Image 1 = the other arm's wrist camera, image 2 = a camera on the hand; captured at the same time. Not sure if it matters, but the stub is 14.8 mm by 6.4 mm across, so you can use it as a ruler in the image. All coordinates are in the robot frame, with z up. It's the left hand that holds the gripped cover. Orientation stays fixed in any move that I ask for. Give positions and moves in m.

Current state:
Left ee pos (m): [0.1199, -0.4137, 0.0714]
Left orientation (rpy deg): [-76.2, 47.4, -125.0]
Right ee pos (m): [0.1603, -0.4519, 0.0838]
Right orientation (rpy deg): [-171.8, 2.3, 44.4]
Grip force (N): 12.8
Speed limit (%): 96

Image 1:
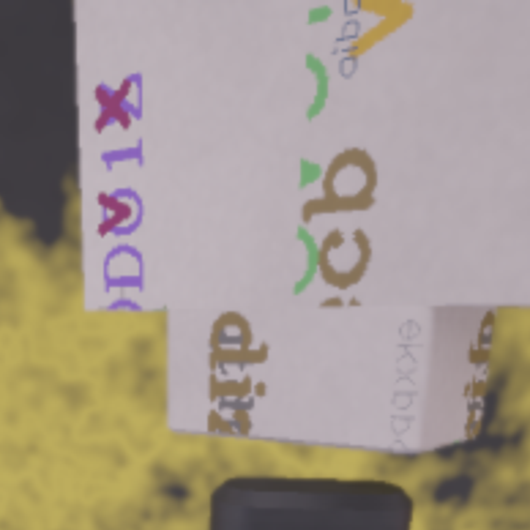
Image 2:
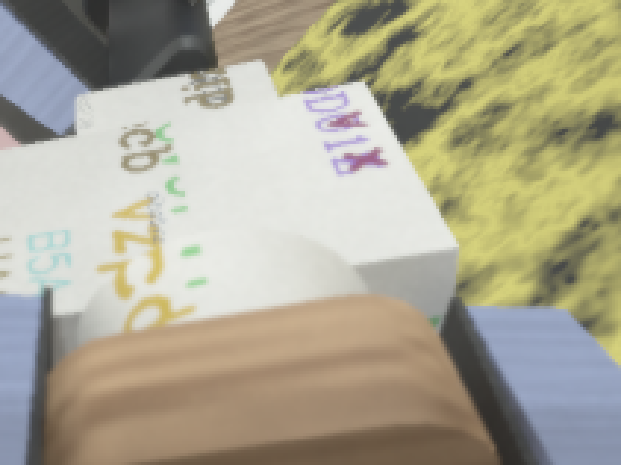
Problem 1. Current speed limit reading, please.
96%
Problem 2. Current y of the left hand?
-0.4137
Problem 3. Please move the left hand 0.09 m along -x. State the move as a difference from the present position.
[-0.0900, 0.0000, 0.0000]
